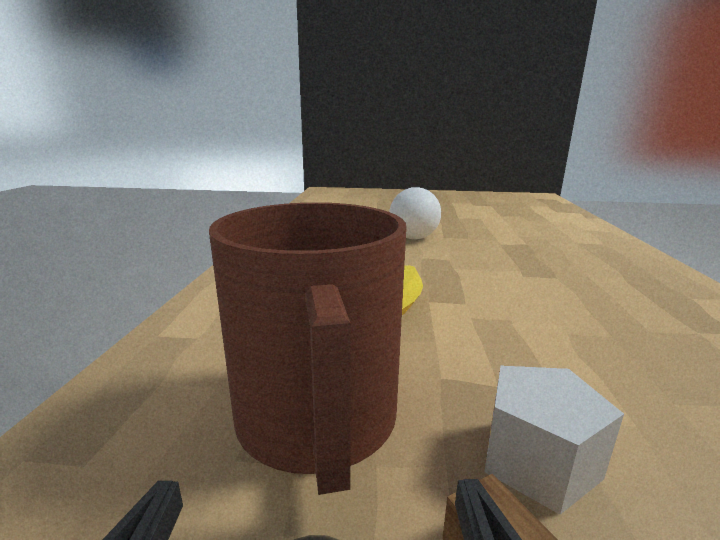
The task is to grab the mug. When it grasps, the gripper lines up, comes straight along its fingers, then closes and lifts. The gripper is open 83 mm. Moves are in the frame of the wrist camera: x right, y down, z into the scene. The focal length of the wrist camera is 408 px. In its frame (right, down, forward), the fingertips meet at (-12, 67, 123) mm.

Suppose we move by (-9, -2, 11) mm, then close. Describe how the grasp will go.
The fingers miss it, and close on air.
